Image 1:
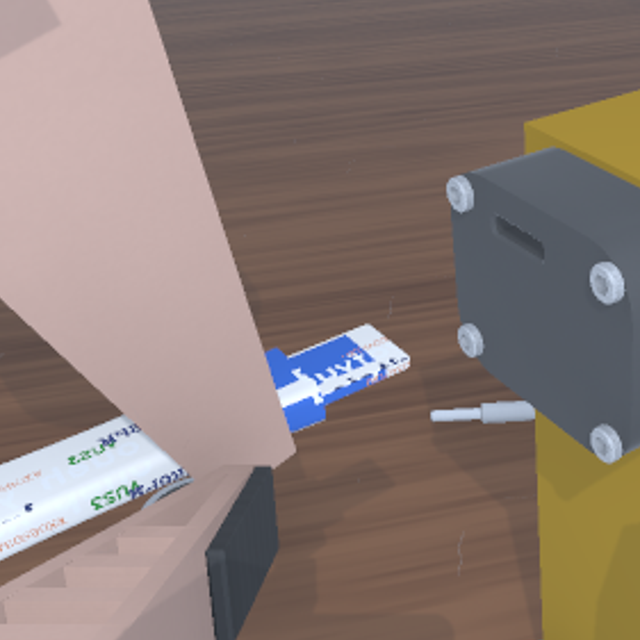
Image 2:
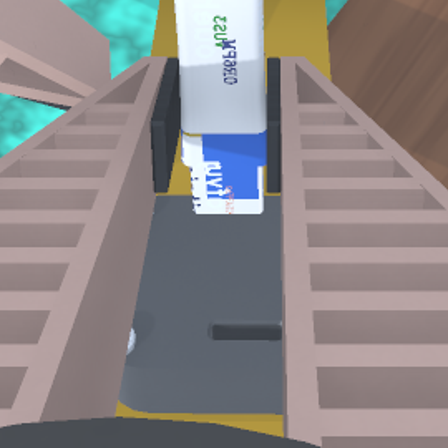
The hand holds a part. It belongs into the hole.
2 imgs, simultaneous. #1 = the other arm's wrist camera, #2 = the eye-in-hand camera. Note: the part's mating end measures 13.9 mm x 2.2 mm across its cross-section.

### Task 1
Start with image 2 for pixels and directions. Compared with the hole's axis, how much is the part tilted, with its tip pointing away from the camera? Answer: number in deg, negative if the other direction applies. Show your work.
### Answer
If it were straight, the part would be seen about 37° from end-on
It's seen about 39° from end-on
Its back end leans 39 - 37 = 2° away from the camera, so its tip points towards the camera
Final answer: -2

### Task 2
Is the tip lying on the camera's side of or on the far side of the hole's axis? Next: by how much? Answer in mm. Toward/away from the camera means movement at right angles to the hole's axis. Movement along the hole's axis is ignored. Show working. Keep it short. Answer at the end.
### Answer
Image 2: tip at [228, 209], hole at [246, 330]
Image 1: tip at [389, 344], hole at [516, 238]
Let g be the gap along the axis, d the offset away from image 2's camera, and s the offset to the right in image 2
s ≈ -3.5 mm
In image 2 it looks 22.1 mm out along the axis: 0.49 g + 0.87 d + 0.02 s = 22.1
In image 1 it looks 25.7 mm out along the axis: 0.87 g + 0.24 d + 0.43 s = 25.7
Solving: g = 28.7 mm, d = 9.3 mm
Final answer: Far side, 9.3 mm

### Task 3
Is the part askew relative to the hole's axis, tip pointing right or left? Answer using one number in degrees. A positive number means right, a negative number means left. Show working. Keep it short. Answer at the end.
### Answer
Tip at [228, 209]
50 mm back along its center line: [219, 13]
If it were straight, that would be at [225, 20]
The difference has a component of 5.6 px left
At about 6.06 px/mm, that's 5.6 / 6.06 = 0.9 mm
Its back end leans asin(0.9 / 50) = 1° that way, so its tip points right
Final answer: 1

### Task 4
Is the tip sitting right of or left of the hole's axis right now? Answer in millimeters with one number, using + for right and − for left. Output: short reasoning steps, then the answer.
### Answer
Tip at [228, 209], hole at [246, 330]
Gap along the axis ≈ 28.8 mm
Pushed straight in, it lands at [230, 291]
Its miss has a component of 16.3 px left
Scale that way ≈ 4.65 px/mm
Offset = 16.3 / 4.65 = 3.5 mm
Final answer: -3.5
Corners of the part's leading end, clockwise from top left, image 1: [368, 323], [409, 356], [410, 367], [369, 334]
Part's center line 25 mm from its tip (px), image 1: [249, 404]
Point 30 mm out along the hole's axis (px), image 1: [365, 290]
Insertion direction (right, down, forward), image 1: [0.80, -0.32, 0.51]
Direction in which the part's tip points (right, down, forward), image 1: [0.79, -0.36, 0.50]
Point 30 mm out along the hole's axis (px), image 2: [247, 245]
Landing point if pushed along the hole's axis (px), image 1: [531, 291]
